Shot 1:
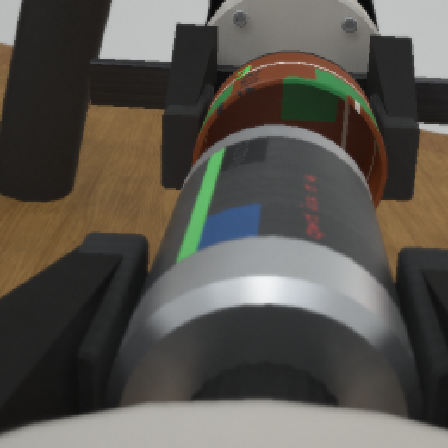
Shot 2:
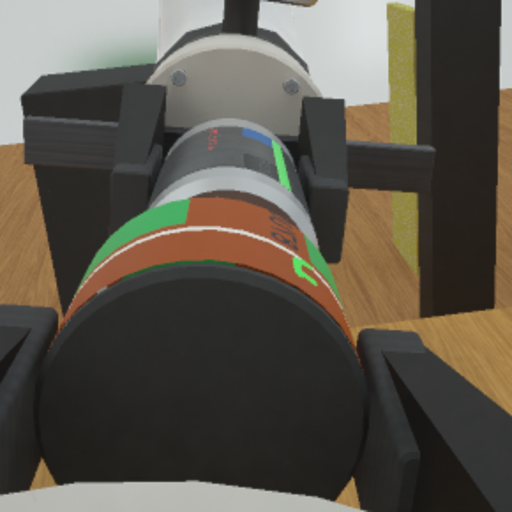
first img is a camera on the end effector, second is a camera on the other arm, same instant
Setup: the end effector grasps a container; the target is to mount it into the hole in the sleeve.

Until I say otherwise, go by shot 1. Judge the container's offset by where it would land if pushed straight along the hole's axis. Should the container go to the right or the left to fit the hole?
It should go to the right.
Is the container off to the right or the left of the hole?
It's off to the left.
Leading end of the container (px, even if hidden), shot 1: (276, 212)
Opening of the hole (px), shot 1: (290, 171)
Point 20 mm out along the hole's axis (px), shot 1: (289, 213)
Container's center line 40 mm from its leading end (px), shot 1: (268, 348)
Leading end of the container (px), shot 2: (226, 270)
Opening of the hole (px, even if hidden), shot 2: (209, 320)
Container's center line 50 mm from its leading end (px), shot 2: (228, 188)
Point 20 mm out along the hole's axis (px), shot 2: (213, 268)
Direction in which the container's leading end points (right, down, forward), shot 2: [0.01, 0.27, -0.96]
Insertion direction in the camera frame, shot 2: [0.01, 0.27, -0.96]
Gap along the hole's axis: 0.0197 m
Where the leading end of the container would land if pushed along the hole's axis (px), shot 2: (224, 321)
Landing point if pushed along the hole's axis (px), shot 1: (278, 171)
